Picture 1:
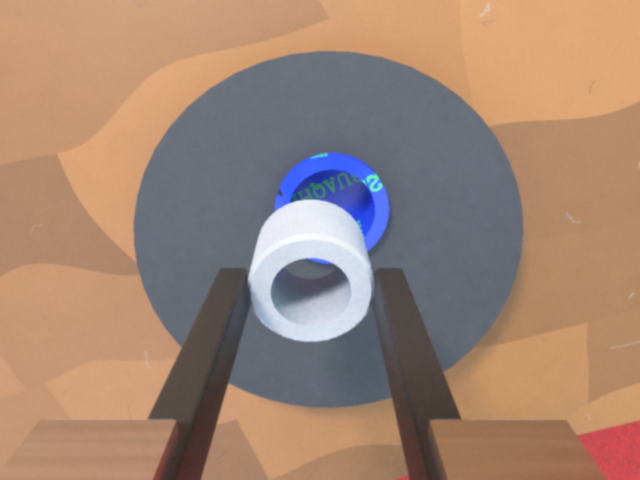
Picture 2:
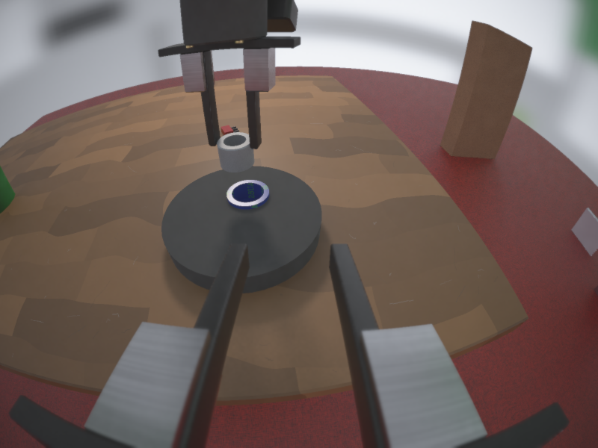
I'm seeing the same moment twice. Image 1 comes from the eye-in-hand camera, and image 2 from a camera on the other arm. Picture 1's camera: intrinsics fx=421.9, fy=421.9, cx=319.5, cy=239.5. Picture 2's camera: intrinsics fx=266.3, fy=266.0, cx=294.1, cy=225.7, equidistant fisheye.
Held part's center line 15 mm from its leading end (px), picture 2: (235,147)
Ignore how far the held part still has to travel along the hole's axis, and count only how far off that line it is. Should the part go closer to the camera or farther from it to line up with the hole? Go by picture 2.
Closer
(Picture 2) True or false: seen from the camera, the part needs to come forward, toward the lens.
True
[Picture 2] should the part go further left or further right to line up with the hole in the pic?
further right
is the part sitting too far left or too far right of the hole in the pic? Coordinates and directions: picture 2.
too far left
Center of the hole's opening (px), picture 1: (331,212)
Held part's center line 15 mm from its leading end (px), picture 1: (311,278)
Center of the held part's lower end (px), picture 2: (237,162)
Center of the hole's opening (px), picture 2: (247,192)
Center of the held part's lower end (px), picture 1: (310,249)
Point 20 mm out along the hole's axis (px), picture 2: (245,173)
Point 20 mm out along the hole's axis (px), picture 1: (333,234)
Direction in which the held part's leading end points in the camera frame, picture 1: [-0.02, -0.44, 0.90]
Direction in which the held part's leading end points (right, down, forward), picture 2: [-0.03, 0.66, 0.75]
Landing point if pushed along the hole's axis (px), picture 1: (312,212)
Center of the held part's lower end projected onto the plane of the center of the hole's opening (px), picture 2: (241,191)
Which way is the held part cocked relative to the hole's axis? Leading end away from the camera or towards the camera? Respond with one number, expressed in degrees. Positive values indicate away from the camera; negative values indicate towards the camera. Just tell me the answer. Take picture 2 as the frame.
+3
